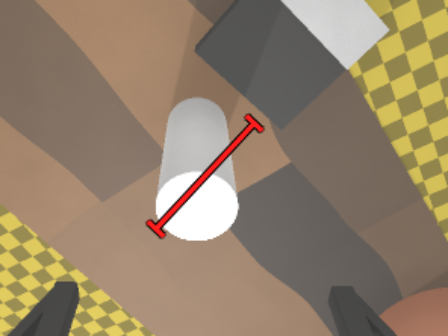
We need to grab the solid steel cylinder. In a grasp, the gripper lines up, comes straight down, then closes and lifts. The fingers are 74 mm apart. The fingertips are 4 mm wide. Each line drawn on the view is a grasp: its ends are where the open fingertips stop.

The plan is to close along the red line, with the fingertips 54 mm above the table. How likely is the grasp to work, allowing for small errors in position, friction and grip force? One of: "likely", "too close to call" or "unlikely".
likely
